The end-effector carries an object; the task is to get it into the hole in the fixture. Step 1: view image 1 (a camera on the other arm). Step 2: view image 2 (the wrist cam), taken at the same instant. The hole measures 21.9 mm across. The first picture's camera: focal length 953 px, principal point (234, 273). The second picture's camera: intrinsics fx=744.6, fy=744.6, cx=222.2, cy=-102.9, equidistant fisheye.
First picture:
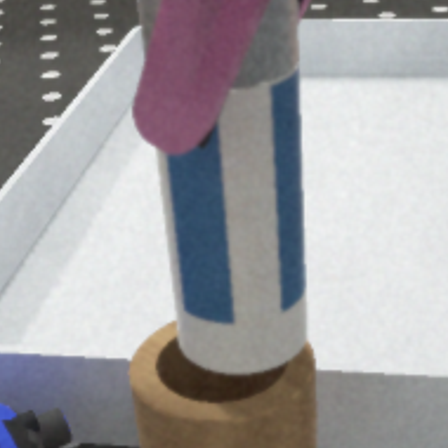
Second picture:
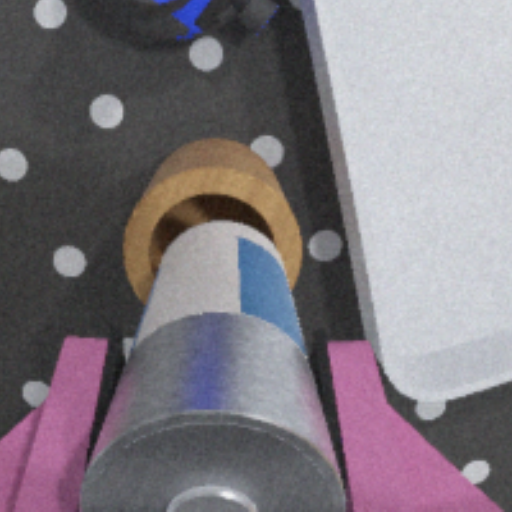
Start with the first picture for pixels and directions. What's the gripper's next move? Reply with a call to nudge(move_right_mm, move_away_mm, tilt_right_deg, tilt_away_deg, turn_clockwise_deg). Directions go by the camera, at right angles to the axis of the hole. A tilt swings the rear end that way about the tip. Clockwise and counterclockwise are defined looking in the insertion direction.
nudge(-3.8, -0.1, 0, 1, 0)
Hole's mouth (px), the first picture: (221, 360)
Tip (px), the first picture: (243, 335)
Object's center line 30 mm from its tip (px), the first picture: (230, 168)
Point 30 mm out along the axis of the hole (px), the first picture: (207, 198)
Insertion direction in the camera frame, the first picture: [0.06, 0.85, 0.53]
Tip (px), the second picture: (221, 280)
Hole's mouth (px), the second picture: (212, 253)
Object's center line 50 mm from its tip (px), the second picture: (216, 413)
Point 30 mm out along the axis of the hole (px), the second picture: (209, 309)
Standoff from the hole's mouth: 5 mm
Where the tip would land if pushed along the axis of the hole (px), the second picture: (221, 272)
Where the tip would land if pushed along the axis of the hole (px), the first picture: (244, 358)
